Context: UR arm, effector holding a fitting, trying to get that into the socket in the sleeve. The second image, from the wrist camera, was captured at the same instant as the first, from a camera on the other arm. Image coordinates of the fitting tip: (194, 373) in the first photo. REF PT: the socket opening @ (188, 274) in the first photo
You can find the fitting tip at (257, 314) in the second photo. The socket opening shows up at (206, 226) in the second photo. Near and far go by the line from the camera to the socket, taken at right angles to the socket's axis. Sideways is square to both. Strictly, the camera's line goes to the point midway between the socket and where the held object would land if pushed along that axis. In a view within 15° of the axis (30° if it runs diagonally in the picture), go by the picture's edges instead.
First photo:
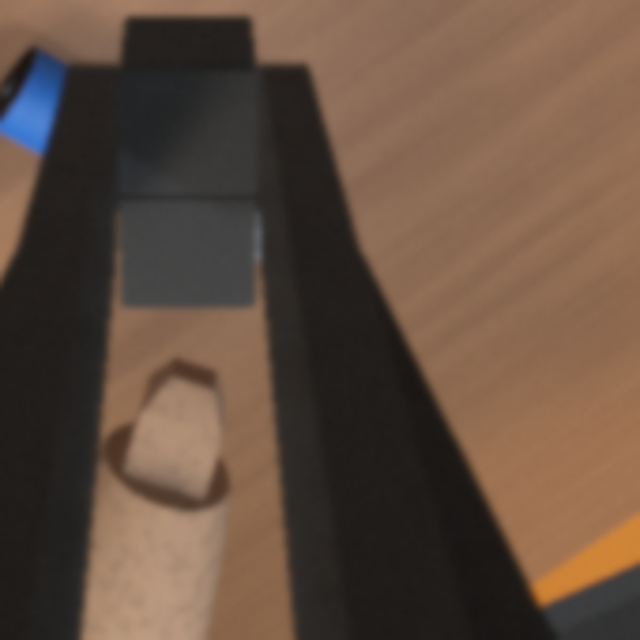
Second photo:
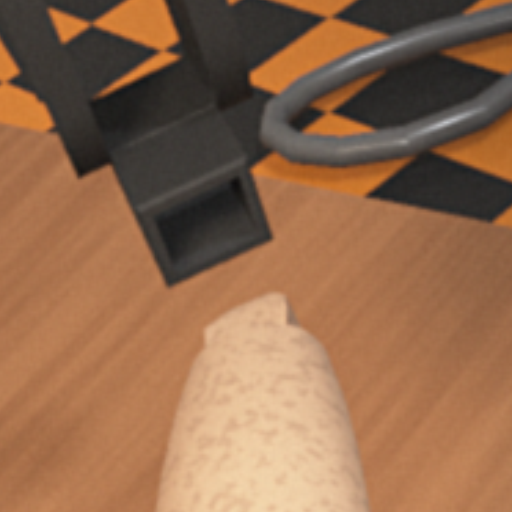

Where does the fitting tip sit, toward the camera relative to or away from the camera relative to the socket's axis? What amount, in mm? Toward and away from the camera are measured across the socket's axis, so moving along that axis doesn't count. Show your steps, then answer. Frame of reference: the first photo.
The first photo: tip at (194, 373), socket at (188, 274)
The second photo: tip at (257, 314), socket at (206, 226)
Let g be the gap along the axis, d the offset away from the first photo's camera, and s the offset to the right in the first photo
s ≈ 0.6 mm
In the first photo it looks 8.8 mm out along the axis: 0.79 g - 0.62 d = 8.8
In the second photo it looks 9.0 mm out along the axis: 0.53 g + 0.84 d + 0.1 s = 9.0
Solving: g = 13.0 mm, d = 2.4 mm
Final answer: away, 2.4 mm

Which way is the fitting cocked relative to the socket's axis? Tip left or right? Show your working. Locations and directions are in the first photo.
Tip at (194, 373)
20 mm back along its center line: (141, 549)
If it were straight, that would be at (194, 540)
The difference has a component of 52.8 px left
At about 9.98 px/mm, that's 52.8 / 9.98 = 5.3 mm
Its rear end leans asin(5.3 / 20) = 15° that way, so its tip points right
Final answer: right

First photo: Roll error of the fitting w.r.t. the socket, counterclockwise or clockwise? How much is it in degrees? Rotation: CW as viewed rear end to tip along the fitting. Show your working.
Across its tip, its midline runs from (173, 366) to (215, 380)
Matched to the socket, that would run from (173, 368) to (215, 378)
So it's rolled about 7° counterclockwise
Final answer: counterclockwise, 7 degrees

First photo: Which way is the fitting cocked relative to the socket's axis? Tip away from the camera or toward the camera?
away
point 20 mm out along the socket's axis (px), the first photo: (188, 453)
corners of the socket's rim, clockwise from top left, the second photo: (152, 216), (238, 175), (259, 235), (176, 274)
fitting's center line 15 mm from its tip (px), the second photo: (258, 410)
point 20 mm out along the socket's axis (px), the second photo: (265, 337)
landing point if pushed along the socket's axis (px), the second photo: (220, 244)
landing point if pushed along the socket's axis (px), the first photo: (194, 257)

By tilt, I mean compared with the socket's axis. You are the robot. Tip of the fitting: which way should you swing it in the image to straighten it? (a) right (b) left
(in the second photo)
b

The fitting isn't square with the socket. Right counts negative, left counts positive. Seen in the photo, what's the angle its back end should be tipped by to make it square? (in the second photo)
-15°

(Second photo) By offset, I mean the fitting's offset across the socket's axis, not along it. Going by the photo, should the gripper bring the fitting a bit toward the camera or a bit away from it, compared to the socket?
A bit toward the camera, 2.5 mm.

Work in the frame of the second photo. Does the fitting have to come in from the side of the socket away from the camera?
Yes
